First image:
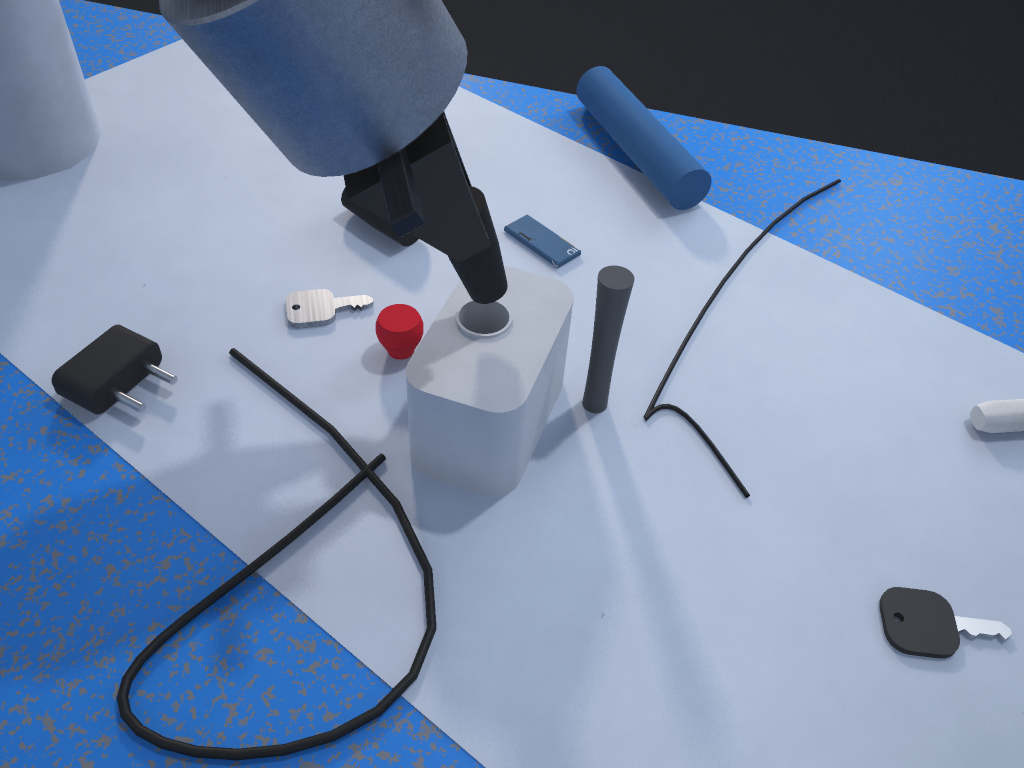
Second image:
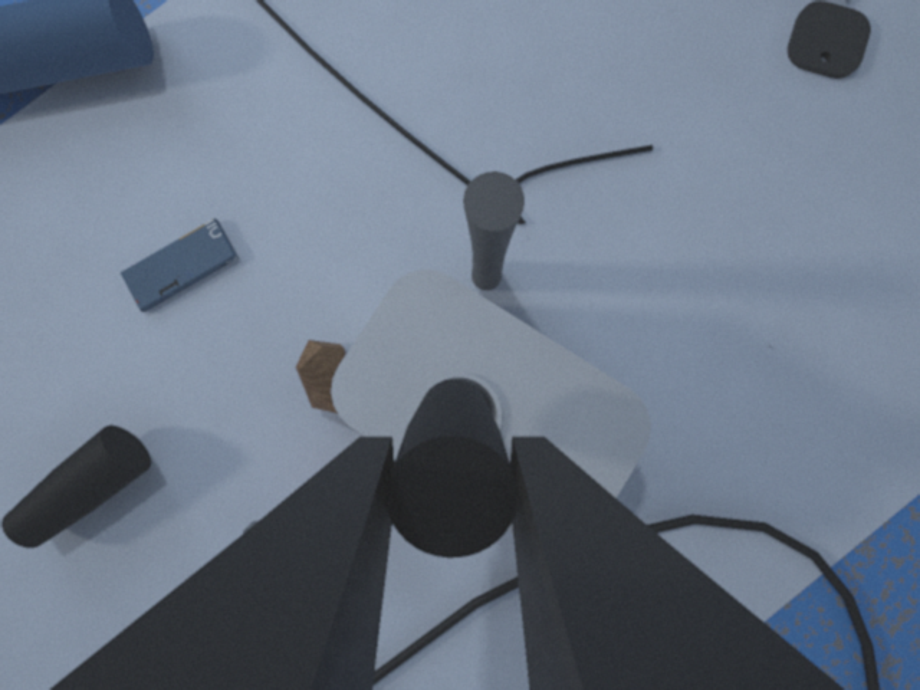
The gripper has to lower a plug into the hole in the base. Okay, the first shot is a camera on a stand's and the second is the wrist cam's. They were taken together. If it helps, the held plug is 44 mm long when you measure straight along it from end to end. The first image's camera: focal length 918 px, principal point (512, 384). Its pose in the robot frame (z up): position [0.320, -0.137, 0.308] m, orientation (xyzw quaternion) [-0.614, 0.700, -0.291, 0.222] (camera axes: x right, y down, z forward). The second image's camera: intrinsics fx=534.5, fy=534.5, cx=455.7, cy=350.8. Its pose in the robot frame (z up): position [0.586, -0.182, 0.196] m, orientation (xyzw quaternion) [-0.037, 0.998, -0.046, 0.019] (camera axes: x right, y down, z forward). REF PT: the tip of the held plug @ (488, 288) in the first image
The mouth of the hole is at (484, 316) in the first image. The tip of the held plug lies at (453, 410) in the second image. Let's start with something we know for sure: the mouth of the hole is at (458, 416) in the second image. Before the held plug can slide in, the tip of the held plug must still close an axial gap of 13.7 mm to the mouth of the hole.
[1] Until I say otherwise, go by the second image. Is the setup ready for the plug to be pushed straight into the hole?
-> No. Swing the plug's rear end 17.0 degrees toward the top of the picture, pivoting on its leading end. Shift the plug 0.8 mm to the right and 1.6 mm toward the bottom of the picture. Then push it straight in.
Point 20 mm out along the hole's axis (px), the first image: (485, 278)
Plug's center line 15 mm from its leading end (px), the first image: (478, 262)
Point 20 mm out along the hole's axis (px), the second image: (455, 418)
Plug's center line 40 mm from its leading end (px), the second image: (452, 485)
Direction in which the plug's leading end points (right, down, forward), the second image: [0.00, -0.20, 0.98]
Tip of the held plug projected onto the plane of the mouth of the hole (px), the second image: (455, 409)
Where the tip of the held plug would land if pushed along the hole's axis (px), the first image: (487, 314)
